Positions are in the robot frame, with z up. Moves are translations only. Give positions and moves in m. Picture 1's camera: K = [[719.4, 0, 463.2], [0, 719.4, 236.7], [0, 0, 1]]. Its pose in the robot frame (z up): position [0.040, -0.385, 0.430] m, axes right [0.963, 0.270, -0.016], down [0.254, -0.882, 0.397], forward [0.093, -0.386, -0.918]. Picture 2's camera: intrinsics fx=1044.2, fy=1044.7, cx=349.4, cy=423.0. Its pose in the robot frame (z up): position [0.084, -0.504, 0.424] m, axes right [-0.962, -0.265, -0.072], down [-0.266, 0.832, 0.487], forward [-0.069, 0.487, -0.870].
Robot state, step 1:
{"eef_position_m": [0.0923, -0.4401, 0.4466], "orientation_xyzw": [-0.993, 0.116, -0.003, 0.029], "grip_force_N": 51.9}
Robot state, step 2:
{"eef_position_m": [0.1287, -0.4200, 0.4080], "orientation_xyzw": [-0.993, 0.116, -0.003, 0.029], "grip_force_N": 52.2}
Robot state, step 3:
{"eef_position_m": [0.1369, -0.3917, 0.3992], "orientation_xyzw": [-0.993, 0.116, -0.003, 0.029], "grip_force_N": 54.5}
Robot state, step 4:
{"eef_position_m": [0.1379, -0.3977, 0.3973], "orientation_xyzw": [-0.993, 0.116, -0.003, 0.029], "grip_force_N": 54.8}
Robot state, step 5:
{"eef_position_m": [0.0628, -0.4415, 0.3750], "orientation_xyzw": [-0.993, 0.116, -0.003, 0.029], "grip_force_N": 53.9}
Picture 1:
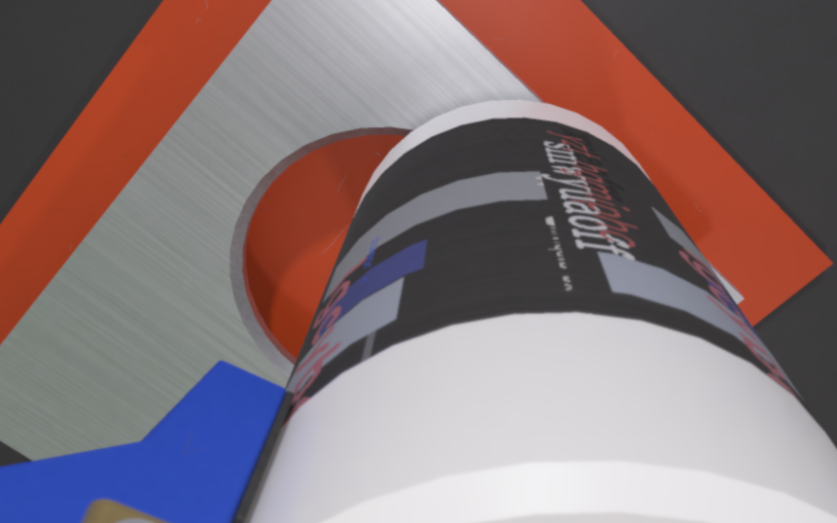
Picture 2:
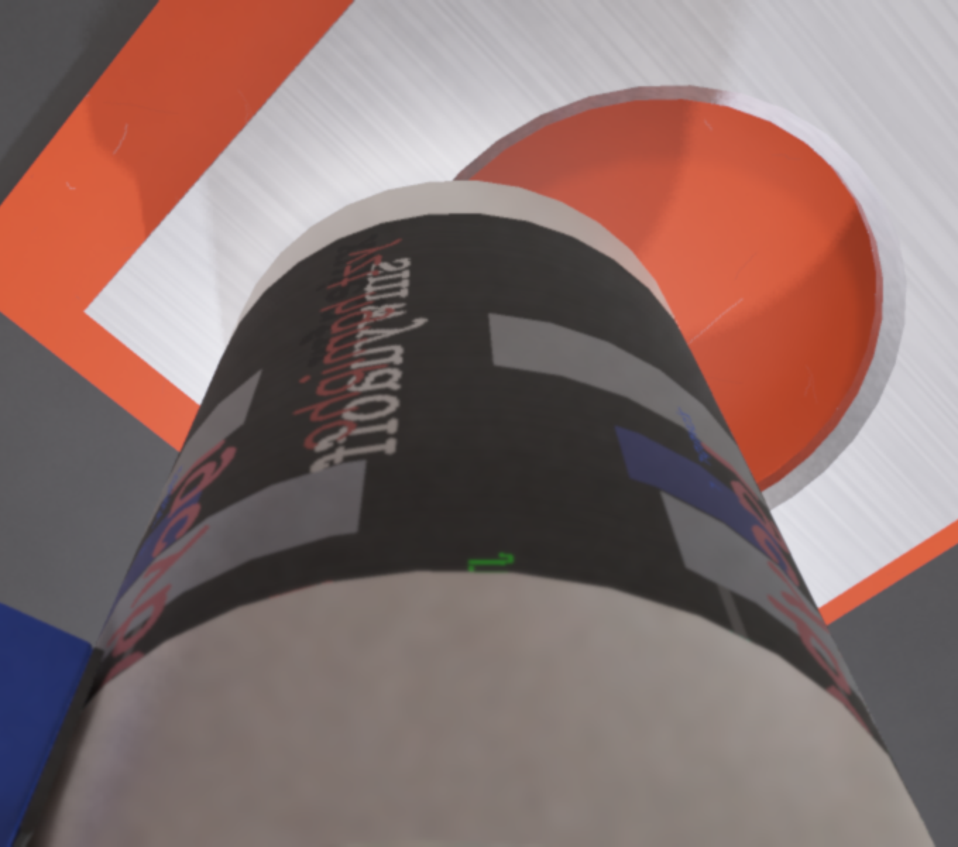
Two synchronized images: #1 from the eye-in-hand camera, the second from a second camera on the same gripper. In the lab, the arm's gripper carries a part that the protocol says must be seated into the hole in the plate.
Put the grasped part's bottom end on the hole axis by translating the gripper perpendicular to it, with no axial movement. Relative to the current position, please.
[-0.0208, -0.0145, 0.0000]

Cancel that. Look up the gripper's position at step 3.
[0.1369, -0.3917, 0.3992]

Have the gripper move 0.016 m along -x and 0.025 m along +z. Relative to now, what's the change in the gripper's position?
[-0.0160, 0.0000, 0.0250]
